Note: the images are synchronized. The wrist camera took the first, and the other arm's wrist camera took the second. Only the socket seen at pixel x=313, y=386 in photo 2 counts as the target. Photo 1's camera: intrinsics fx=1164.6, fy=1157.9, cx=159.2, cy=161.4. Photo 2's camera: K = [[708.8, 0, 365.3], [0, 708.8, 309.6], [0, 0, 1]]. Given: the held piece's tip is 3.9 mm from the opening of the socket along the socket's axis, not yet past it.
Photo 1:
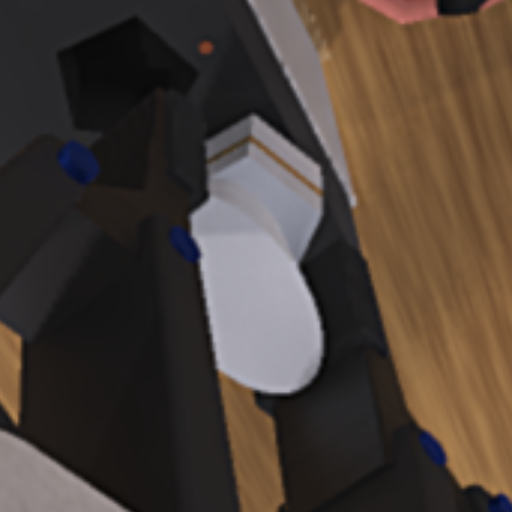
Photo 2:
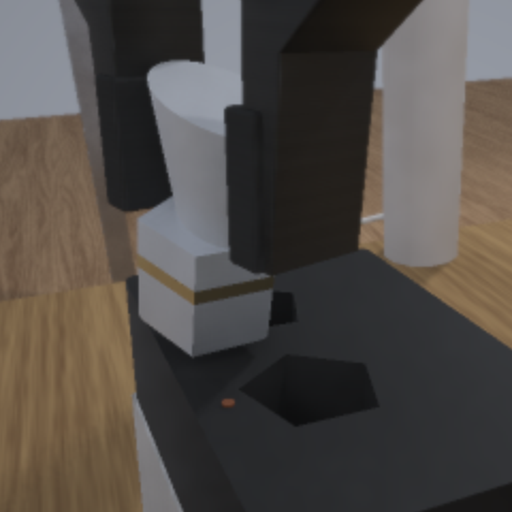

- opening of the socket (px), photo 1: x=125, y=83
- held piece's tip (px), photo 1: x=249, y=180
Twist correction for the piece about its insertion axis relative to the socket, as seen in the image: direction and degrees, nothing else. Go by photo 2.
clockwise 7°
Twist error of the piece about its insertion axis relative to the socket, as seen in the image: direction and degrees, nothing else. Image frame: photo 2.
counterclockwise 7°
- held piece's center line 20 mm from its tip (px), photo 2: x=212, y=220
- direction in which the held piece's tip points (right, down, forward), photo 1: [0.12, -0.36, 0.93]
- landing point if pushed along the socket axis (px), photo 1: x=247, y=167
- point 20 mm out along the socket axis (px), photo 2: x=316, y=271
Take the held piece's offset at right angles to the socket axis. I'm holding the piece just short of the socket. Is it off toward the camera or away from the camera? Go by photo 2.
It's off away from the camera.
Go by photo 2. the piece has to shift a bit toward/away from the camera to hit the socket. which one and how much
toward, 18.4 mm
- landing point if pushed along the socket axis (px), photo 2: x=208, y=337
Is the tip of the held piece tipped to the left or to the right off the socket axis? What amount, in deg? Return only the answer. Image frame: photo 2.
5 degrees left
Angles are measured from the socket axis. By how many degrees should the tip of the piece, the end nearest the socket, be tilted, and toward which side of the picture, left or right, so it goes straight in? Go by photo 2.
5° to the right
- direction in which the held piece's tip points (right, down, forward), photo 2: [-0.17, 0.81, 0.57]
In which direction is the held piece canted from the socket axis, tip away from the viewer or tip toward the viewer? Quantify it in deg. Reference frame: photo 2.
12 degrees away
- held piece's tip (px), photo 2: x=208, y=318
